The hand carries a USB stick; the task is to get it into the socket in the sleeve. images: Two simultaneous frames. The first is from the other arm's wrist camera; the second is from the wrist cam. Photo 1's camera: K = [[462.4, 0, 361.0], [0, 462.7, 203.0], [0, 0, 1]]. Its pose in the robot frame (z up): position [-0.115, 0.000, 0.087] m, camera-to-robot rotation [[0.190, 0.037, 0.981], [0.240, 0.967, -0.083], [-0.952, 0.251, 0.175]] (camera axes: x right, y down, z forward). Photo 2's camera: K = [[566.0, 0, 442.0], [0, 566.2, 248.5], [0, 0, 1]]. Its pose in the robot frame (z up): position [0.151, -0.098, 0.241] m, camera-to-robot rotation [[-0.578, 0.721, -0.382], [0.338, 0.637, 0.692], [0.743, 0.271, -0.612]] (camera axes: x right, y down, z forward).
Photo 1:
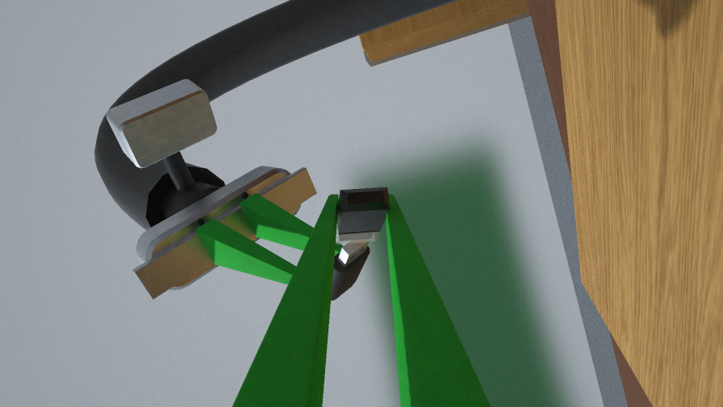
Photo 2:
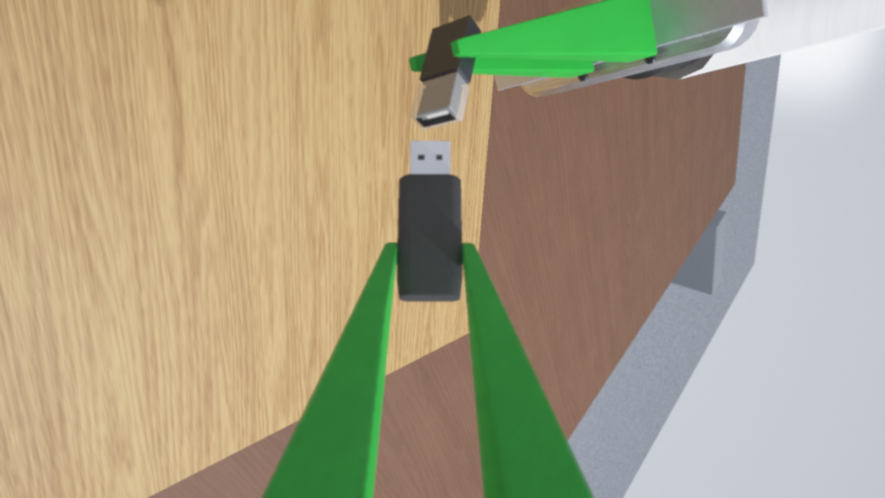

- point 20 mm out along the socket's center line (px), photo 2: (422, 175)
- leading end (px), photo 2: (430, 143)
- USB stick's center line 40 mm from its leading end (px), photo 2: (429, 270)
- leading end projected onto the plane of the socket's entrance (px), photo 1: (358, 237)
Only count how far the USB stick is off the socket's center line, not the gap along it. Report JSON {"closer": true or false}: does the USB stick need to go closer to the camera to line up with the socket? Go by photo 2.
{"closer": true}
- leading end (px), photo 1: (356, 242)
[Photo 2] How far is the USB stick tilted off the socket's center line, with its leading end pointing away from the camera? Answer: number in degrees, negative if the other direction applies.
-3
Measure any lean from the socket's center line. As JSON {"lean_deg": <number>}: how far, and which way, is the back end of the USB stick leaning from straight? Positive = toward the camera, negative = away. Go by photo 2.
{"lean_deg": -3}
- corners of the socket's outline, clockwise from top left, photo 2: (415, 118), (448, 110), (456, 119), (423, 127)
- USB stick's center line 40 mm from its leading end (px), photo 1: (341, 280)
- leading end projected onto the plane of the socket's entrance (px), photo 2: (435, 122)
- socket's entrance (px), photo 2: (435, 119)
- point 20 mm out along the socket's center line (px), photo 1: (350, 247)
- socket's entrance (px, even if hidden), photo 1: (354, 233)
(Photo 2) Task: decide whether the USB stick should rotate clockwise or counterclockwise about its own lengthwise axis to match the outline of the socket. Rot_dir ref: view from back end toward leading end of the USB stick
counterclockwise
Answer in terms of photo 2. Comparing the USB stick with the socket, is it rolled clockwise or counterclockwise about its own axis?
clockwise
